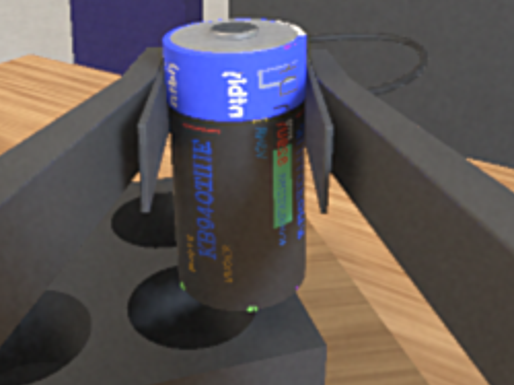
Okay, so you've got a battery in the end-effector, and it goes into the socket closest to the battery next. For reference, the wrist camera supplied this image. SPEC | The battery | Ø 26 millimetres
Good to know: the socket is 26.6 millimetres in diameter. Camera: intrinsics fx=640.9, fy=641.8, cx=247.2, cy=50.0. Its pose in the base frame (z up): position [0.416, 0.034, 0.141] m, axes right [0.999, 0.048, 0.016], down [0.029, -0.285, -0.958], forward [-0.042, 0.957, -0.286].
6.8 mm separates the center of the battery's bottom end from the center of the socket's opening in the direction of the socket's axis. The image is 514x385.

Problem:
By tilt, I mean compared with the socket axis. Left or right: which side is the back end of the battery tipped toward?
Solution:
Left

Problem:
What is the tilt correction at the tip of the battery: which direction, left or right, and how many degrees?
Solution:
Left, 3°

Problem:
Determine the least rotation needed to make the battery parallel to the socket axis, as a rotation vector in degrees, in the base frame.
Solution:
[0, 3, 0]

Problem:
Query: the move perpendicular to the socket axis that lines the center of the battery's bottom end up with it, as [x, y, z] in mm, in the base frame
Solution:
[-10.0, -2.0, 0.0]

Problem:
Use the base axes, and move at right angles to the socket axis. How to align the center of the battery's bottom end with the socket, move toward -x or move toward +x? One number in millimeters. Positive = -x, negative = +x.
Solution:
10

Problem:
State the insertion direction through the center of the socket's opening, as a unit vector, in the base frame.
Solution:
[0.00, 0.00, -1.00]

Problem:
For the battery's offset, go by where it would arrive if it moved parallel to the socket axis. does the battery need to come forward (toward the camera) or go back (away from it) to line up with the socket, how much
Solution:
forward, 1 mm

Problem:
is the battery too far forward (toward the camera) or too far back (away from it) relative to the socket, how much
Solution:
too far back, 1 mm
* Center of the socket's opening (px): (192, 302)
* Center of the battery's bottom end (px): (242, 270)
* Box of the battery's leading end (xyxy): [179, 235, 305, 312]
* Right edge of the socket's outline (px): (257, 301)
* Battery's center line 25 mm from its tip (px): (238, 158)
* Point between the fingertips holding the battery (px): (236, 81)
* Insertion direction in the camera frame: [-0.02, 0.96, 0.29]
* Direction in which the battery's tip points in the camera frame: [0.03, 0.96, 0.28]
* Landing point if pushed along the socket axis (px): (241, 298)
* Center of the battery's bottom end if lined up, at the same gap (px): (192, 274)
